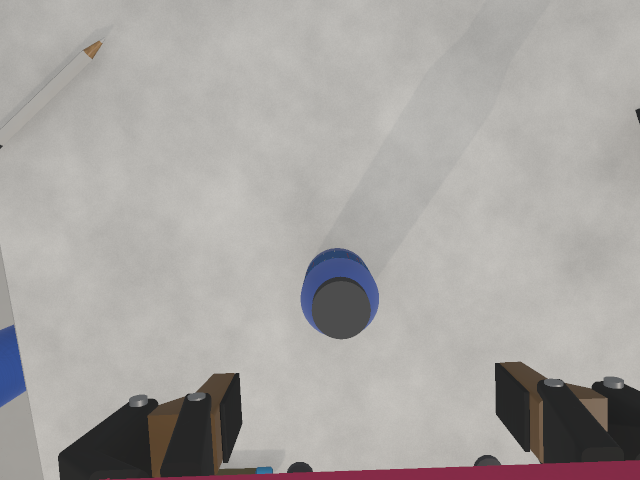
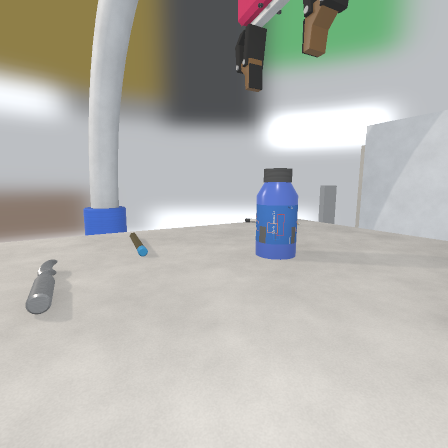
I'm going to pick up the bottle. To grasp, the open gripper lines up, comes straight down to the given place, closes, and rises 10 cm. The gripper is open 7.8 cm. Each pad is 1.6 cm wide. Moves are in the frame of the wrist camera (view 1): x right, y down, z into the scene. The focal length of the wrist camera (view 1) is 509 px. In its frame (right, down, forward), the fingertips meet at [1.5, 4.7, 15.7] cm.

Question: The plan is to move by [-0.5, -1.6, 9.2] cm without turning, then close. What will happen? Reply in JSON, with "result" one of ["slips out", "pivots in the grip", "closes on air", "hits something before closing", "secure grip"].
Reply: {"result": "secure grip"}

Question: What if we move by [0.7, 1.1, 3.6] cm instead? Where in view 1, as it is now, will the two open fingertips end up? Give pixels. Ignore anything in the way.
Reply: [274, 396] and [481, 389]

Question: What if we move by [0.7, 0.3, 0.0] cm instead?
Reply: [265, 407] and [519, 397]

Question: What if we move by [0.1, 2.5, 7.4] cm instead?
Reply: [268, 401] and [440, 394]

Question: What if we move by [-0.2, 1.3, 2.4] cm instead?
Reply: [245, 413] and [466, 404]

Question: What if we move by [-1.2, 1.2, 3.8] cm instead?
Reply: [225, 399] and [429, 391]

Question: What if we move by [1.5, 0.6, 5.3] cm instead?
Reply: [297, 373] and [486, 365]

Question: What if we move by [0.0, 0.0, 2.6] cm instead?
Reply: [252, 375] and [469, 367]
